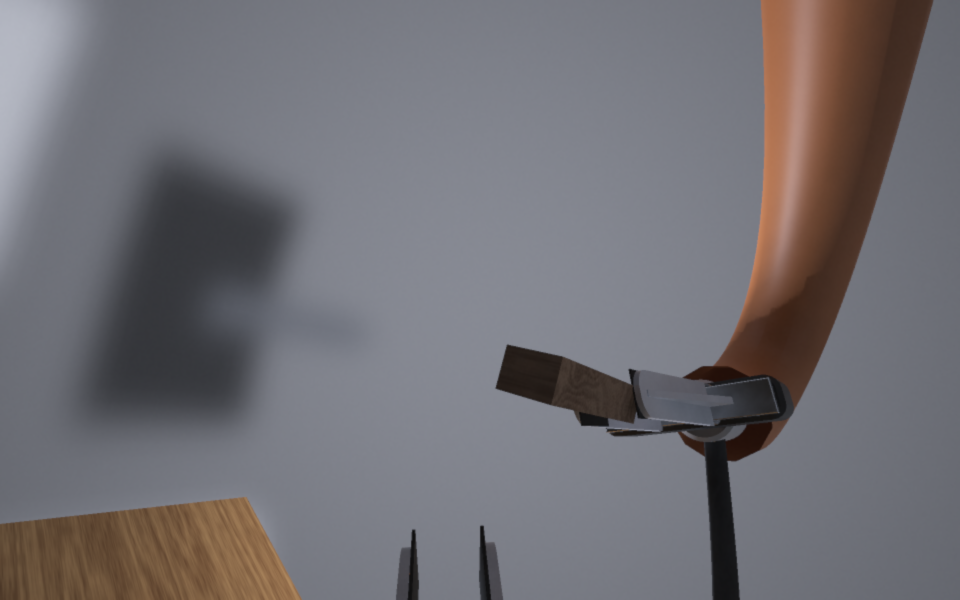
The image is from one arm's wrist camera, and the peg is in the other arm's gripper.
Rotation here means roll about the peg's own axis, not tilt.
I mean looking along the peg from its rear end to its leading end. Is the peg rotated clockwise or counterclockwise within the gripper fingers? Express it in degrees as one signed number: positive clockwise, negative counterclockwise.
-22
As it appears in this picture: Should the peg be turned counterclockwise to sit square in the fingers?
yes
